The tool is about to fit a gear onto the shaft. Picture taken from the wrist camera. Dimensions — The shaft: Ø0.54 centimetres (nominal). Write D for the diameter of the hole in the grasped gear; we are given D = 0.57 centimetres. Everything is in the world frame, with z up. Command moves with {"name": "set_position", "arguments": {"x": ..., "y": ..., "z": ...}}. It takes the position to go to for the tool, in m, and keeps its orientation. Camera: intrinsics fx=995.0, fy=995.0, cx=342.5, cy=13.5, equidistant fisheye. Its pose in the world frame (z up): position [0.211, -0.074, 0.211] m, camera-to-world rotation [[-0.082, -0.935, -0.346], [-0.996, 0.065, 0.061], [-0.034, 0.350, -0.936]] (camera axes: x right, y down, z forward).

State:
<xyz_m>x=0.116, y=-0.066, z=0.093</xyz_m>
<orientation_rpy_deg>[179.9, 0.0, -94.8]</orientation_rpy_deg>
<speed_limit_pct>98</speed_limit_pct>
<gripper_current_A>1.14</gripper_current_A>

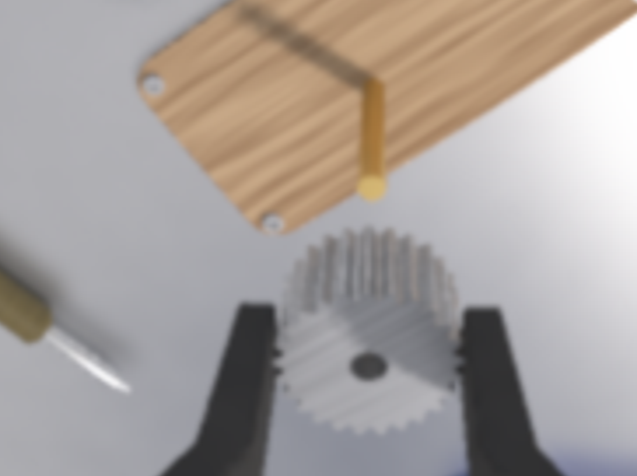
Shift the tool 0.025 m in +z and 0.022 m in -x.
{"name": "set_position", "arguments": {"x": 0.094, "y": -0.066, "z": 0.118}}
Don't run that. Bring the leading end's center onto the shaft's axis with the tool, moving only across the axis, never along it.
{"name": "set_position", "arguments": {"x": 0.116, "y": -0.066, "z": 0.093}}
